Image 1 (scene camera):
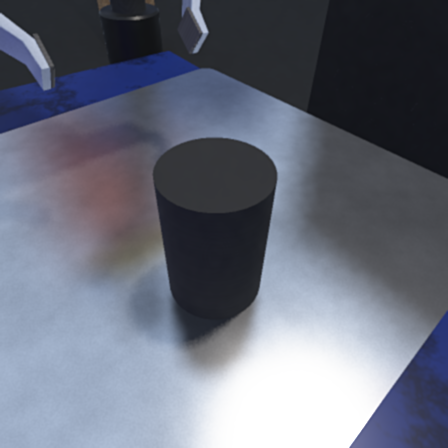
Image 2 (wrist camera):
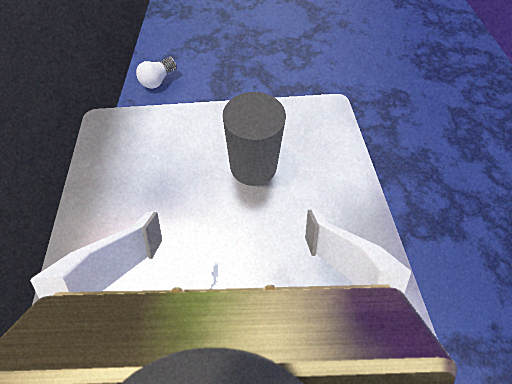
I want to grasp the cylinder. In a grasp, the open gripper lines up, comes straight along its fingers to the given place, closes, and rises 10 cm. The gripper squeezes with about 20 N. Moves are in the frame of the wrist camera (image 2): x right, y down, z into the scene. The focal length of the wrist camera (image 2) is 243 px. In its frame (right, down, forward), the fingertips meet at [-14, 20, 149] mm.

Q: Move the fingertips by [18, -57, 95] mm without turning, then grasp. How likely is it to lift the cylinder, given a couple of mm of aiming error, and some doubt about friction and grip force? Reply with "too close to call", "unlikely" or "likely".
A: likely

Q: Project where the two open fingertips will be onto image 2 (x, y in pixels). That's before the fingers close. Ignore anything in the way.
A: [215, 156] and [304, 155]

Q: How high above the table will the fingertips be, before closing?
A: 32 mm
